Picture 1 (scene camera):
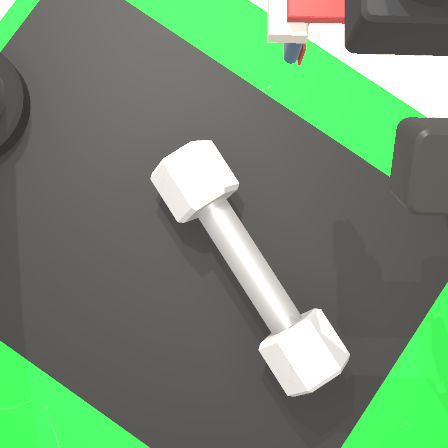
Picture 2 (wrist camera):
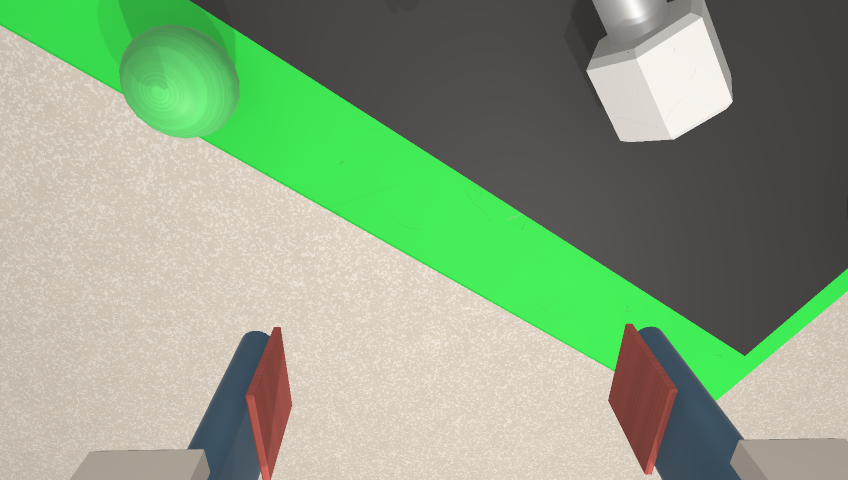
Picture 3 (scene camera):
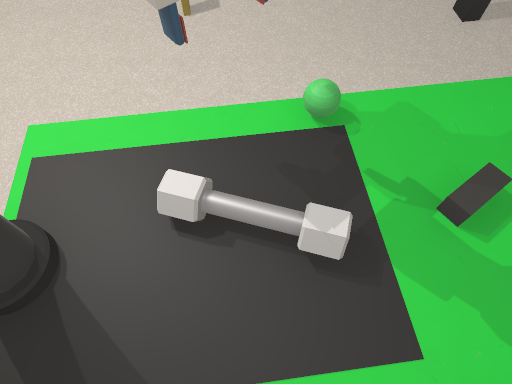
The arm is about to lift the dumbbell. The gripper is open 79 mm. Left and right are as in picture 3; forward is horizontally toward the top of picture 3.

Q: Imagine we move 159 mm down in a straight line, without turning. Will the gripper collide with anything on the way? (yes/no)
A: yes
